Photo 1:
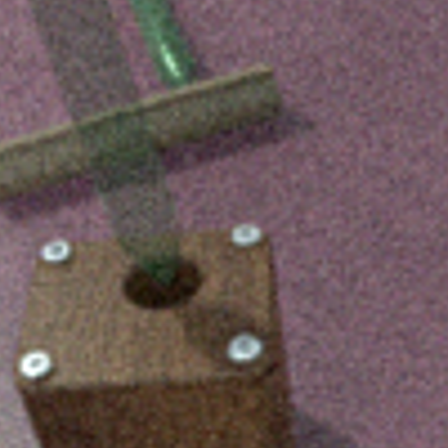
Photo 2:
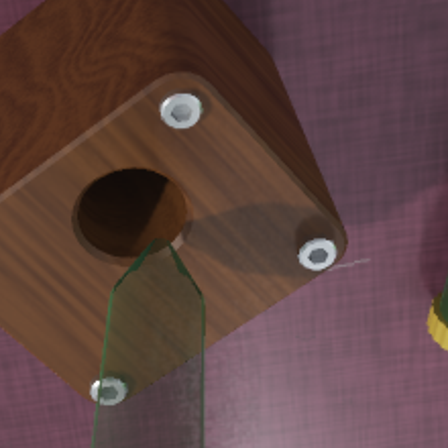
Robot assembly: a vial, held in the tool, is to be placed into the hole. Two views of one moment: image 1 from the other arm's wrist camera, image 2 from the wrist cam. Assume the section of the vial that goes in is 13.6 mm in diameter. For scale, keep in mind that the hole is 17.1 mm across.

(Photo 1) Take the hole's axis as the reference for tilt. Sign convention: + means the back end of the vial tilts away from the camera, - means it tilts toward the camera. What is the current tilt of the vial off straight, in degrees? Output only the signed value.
+6
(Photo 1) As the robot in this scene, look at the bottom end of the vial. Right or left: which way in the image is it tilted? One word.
right
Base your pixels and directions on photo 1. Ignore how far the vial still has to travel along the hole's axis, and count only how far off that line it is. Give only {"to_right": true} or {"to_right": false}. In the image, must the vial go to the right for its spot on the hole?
{"to_right": false}
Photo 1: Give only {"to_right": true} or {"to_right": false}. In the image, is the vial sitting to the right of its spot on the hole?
{"to_right": true}
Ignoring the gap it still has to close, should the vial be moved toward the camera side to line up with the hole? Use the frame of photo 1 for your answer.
No
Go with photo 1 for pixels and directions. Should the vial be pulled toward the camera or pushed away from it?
pushed
